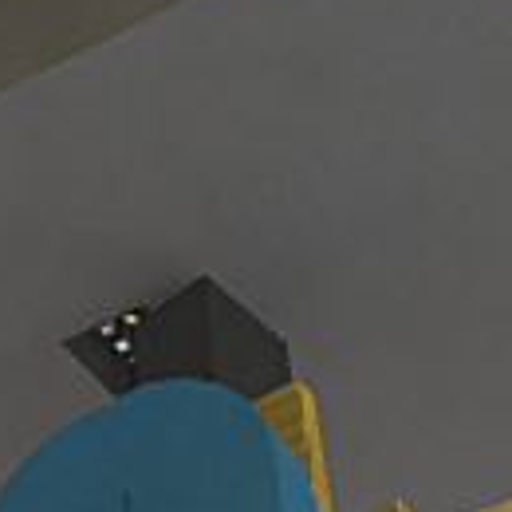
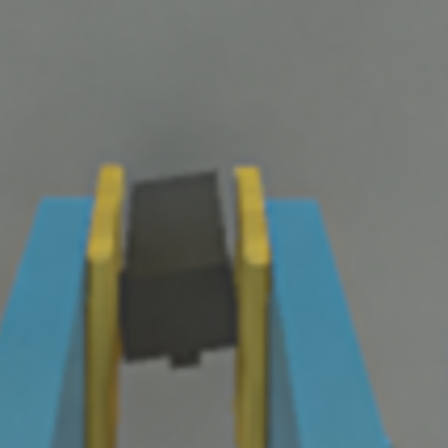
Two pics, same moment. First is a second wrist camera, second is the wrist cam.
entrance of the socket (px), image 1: (137, 359)
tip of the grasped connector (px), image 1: (209, 331)
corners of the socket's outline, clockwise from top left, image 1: (59, 342), (144, 304), (213, 376), (130, 411)
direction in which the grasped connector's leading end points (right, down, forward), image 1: [0.00, -0.51, 0.86]
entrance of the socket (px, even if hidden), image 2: (181, 264)
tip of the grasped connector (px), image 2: (179, 207)
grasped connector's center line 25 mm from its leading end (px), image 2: (177, 311)
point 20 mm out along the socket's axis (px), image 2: (201, 369)
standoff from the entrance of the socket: 1 mm
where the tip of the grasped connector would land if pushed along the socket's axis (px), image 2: (178, 204)
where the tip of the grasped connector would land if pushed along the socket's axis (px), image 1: (209, 323)
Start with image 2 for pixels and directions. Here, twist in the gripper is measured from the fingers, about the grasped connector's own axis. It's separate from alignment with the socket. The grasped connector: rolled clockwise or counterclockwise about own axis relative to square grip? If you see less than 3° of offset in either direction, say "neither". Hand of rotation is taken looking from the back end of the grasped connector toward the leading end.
counterclockwise
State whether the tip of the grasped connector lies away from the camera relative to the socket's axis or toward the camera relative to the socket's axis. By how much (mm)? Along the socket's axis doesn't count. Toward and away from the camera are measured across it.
toward, 6 mm
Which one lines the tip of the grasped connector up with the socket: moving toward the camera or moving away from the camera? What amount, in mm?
away, 6 mm
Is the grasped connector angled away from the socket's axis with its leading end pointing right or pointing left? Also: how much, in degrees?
right, 4°
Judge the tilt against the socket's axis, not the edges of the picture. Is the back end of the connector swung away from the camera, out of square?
No
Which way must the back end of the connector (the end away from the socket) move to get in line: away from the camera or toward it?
Away from the camera
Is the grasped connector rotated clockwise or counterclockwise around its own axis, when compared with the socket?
counterclockwise
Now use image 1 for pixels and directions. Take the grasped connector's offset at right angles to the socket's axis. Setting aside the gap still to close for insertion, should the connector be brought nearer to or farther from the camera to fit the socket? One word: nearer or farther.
farther
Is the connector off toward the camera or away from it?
toward
